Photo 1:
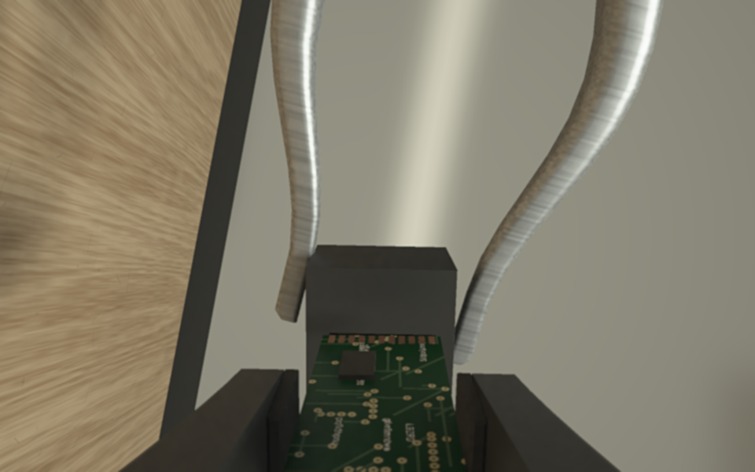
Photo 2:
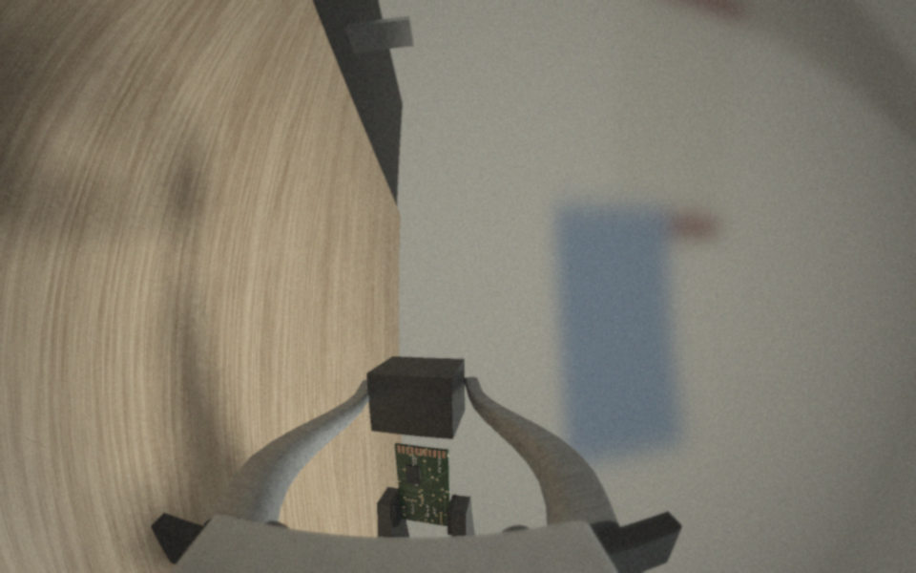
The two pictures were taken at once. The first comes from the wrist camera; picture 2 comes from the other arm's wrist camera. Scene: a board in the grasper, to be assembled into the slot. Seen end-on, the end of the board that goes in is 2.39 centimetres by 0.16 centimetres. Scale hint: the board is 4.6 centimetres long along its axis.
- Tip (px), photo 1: [381, 338]
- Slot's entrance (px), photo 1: [381, 337]
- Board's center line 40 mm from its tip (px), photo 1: [375, 452]
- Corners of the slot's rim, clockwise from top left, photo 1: [327, 332], [435, 335], [435, 343], [327, 340]
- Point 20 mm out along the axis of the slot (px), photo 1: [381, 375]
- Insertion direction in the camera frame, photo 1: [0.01, -0.19, 0.98]
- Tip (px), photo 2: [421, 446]
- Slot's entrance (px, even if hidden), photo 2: [422, 419]
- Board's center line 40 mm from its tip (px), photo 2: [425, 514]
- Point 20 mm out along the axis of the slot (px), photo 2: [424, 459]
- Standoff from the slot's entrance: 11.2 mm
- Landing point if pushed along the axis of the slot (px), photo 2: [419, 423]
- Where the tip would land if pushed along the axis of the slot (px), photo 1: [381, 320]
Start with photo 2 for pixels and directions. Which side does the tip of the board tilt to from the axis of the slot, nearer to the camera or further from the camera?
Nearer
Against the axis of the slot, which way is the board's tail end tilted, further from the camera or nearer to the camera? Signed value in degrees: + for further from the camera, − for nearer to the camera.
3
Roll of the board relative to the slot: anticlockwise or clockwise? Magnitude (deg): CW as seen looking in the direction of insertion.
Anticlockwise, 1°
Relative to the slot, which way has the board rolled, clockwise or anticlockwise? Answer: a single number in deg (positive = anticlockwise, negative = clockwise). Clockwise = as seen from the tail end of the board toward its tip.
1
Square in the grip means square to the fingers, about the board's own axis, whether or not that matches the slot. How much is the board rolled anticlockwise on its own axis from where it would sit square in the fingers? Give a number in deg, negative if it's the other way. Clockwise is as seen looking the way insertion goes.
1
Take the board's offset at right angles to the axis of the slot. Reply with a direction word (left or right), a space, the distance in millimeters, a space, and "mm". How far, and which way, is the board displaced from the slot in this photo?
left 1.2 mm
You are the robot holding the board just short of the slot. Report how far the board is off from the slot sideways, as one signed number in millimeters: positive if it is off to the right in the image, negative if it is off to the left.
-1.2 mm
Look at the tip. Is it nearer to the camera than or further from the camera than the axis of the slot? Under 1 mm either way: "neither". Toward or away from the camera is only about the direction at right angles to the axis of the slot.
Nearer
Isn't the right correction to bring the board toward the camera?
No
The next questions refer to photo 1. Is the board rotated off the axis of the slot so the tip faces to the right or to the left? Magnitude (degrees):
Right, 1°
